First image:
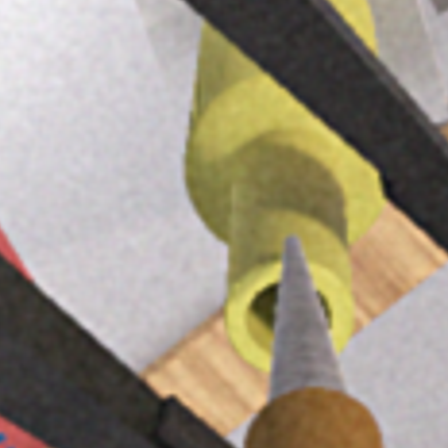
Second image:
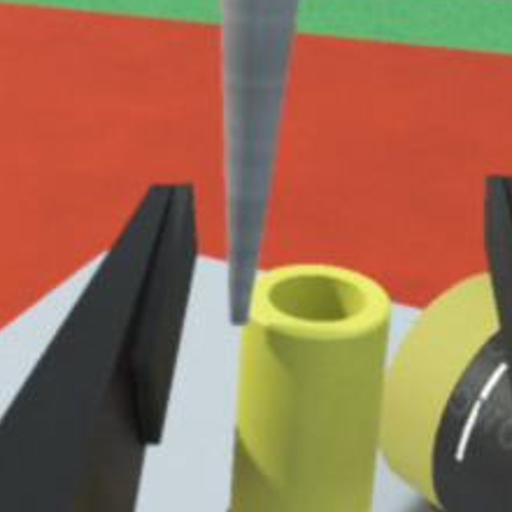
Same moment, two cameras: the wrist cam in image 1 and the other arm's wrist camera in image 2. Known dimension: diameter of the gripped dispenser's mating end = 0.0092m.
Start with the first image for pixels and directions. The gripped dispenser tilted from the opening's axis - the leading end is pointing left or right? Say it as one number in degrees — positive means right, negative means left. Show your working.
Leading end at [292, 242]
30 mm back along its center line: [305, 368]
If it were straight, that would be at [293, 358]
The difference has a component of 11.9 px right
At about 10.27 px/mm, that's 11.9 / 10.27 = 1.2 mm
Its tail end leans asin(1.2 / 30) = 2° that way, so its leading end points left
Answer: -2
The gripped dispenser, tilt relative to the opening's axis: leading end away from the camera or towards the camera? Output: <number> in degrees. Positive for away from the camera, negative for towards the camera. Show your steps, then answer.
Leading end at [292, 242]
30 mm back along its center line: [305, 368]
If it were straight, that would be at [293, 358]
The difference has a component of 9.8 px away from the camera
At about 9.17 px/mm, that's 9.8 / 9.17 = 1.1 mm
Its tail end leans asin(1.1 / 30) = 2° that way, so its leading end points towards the camera
Answer: -2
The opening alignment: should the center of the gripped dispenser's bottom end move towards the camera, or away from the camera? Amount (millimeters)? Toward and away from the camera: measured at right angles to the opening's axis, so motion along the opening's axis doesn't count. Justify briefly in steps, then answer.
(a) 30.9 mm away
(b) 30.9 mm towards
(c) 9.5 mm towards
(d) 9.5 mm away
The first image: leading end at [292, 242], opening at [289, 319]
The second image: leading end at [238, 321], opening at [317, 297]
Let g be the gap along the axis, d the offset away from the first image's camera, and s the offset to the right in the first image
s ≈ 0.4 mm
In the first image it looks -8.6 mm out along the axis: 0.42 g + 0.91 d = -8.6
In the second image it looks -2.8 mm out along the axis: 0.88 g + 0.32 d + 0.34 s = -2.8
Solving: g = 0.1 mm, d = -9.5 mm
Answer: d
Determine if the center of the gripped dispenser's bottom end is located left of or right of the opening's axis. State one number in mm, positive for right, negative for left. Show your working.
Leading end at [292, 242], opening at [289, 319]
Gap along the axis ≈ 0.2 mm
Pushed straight in, it lands at [292, 242]
Its miss has a component of 3.7 px right
Scale that way ≈ 8.94 px/mm
Offset = 3.7 / 8.94 = 0.4 mm
Answer: 0.4
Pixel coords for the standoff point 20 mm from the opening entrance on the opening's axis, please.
[289, 398]
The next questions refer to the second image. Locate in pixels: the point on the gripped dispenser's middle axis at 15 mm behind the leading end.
[248, 170]
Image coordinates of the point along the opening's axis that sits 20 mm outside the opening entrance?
[333, 106]
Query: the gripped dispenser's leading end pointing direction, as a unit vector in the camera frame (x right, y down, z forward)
[-0.08, 0.97, 0.24]
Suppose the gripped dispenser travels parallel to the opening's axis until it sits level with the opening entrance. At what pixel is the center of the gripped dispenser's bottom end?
[238, 323]
